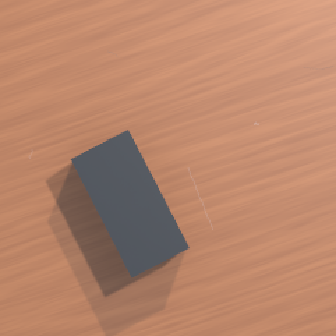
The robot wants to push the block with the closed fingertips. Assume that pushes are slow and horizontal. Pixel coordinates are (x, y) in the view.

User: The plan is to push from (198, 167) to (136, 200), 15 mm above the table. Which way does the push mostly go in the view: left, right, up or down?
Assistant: left

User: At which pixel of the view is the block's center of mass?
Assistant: (129, 203)

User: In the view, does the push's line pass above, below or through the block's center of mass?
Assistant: Through it

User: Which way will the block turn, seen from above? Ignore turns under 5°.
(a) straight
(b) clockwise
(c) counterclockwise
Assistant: a
